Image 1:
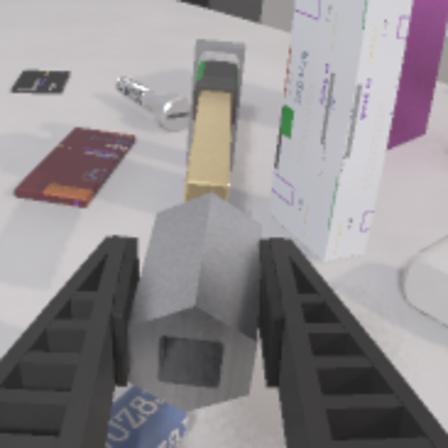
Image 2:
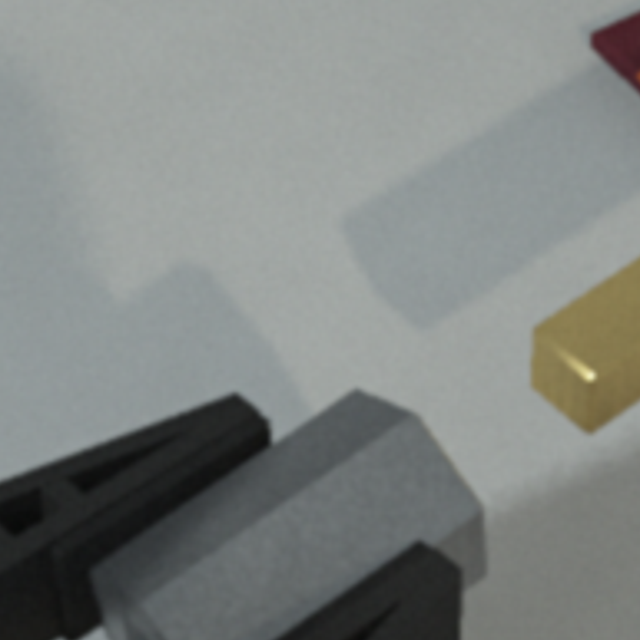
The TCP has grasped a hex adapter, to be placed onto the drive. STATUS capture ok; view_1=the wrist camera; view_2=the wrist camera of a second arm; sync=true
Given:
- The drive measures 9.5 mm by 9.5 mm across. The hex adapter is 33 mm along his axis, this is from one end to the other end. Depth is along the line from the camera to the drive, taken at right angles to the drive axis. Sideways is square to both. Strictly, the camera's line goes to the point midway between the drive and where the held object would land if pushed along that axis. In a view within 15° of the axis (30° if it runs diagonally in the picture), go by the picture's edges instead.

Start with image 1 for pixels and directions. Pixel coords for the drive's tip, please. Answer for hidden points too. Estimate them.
(205, 202)
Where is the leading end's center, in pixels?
(206, 242)
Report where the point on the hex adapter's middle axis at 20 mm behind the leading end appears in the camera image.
(197, 309)
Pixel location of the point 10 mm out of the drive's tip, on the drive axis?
(203, 224)
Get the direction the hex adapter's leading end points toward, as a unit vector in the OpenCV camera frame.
[0.08, -0.54, 0.84]
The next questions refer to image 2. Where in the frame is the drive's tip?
(558, 383)
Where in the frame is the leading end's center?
(423, 479)
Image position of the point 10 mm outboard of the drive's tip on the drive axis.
(487, 432)
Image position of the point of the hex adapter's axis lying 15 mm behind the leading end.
(305, 562)
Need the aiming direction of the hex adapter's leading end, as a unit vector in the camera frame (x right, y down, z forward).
[0.78, -0.49, 0.38]
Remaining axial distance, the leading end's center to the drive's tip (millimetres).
19 mm
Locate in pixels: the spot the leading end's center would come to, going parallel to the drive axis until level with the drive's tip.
(566, 381)
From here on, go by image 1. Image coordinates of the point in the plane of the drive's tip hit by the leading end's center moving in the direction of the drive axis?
(210, 198)
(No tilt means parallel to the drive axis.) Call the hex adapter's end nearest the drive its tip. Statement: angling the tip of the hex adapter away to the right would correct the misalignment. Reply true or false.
false
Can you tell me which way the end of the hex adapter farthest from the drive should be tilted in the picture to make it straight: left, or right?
Right
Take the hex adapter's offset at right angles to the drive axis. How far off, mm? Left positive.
-1 mm
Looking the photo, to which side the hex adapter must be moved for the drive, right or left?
Left
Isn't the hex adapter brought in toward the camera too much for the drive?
Yes
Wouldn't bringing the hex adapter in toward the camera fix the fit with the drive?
No
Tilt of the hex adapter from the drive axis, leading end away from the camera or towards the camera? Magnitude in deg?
4.7 degrees towards
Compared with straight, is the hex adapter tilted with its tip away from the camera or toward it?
It's tilted with its tip toward the camera.
